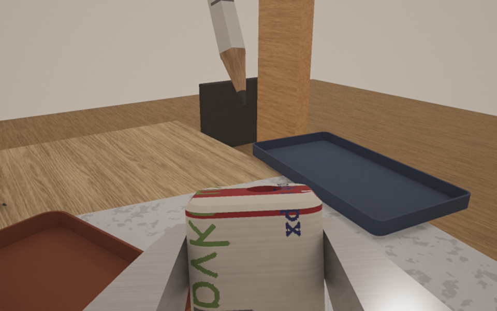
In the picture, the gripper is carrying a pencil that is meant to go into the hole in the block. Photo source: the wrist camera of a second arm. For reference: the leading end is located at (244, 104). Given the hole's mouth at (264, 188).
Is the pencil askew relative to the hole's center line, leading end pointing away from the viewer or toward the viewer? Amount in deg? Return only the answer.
15° toward

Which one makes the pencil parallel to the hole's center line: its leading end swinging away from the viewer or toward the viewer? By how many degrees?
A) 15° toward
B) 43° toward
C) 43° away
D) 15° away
D

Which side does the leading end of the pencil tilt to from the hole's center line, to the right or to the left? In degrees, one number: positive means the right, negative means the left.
10

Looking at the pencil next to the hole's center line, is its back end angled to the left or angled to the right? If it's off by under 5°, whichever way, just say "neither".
Left

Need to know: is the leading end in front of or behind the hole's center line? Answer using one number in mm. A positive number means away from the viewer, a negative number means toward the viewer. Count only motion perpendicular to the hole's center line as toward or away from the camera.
-5.8

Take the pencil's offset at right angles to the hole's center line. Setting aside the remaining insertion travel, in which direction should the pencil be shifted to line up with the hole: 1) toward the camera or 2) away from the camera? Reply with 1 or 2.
2

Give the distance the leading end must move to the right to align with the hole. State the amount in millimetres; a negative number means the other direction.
5.3

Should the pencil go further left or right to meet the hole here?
right
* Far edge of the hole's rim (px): (263, 185)
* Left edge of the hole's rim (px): (246, 189)
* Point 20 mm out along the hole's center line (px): (261, 130)
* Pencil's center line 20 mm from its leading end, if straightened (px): (241, 41)
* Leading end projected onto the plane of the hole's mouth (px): (248, 192)
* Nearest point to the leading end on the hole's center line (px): (260, 104)
